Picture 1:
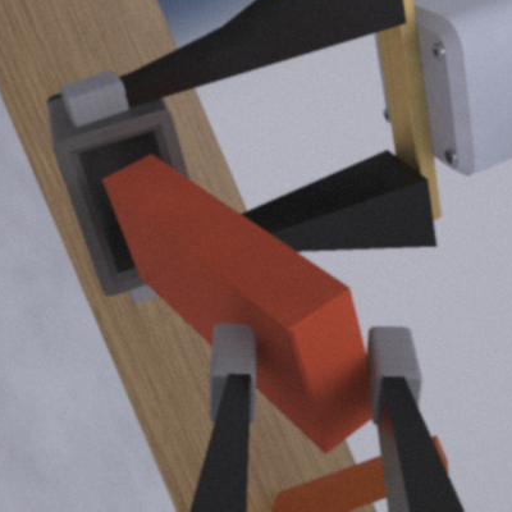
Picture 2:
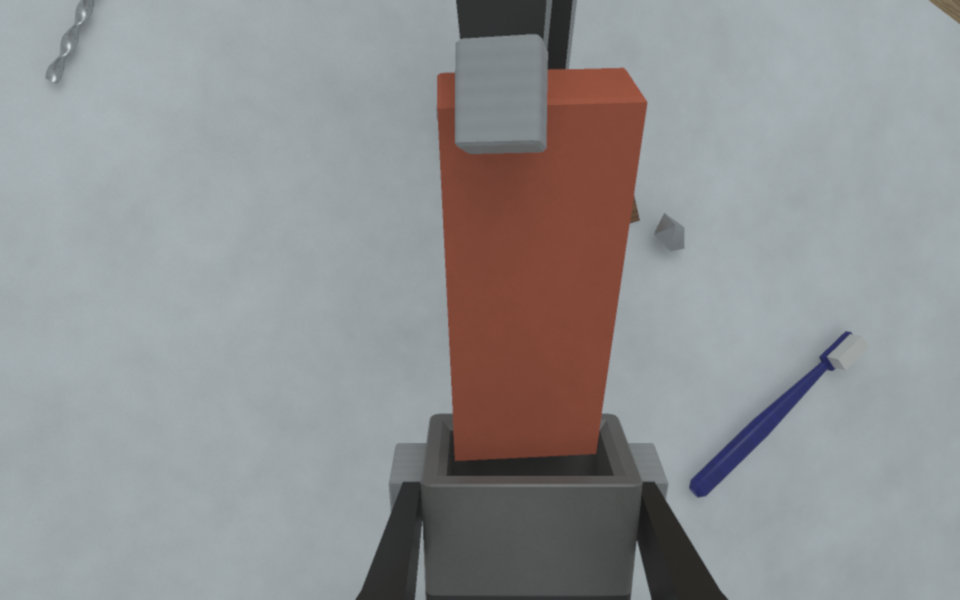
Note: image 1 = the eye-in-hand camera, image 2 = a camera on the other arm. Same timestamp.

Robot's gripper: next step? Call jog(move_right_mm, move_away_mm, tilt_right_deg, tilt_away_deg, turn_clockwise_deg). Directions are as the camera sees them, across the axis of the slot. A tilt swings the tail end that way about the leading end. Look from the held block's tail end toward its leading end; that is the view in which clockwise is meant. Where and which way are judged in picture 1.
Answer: jog(-1.3, -1.5, -18, -1, 3)
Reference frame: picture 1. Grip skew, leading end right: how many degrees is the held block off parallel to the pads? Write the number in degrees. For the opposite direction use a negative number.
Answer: -33
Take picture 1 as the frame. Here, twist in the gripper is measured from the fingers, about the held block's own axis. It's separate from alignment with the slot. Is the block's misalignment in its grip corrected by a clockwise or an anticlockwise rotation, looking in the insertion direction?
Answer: Clockwise
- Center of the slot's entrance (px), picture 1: [136, 207]
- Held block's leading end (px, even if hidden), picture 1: [144, 216]
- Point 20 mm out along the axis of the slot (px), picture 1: [147, 243]
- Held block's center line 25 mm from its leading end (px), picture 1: [189, 253]
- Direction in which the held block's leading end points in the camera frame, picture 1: [-0.56, -0.27, 0.78]
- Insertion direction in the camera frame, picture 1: [-0.29, -0.37, 0.88]
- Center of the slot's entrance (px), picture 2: [527, 445]
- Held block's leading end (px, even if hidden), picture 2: [522, 434]
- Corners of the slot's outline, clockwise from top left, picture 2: [449, 423], [600, 423], [615, 470], [446, 470]
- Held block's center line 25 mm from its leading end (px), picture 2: [525, 357]
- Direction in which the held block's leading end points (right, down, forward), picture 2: [0.01, 0.79, 0.61]
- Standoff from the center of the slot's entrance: 3.8 mm
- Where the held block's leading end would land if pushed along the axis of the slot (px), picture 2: [522, 448]
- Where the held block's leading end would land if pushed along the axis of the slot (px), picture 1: [142, 210]
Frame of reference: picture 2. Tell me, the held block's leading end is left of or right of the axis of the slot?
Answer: Left
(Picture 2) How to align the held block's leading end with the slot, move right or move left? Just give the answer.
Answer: Right
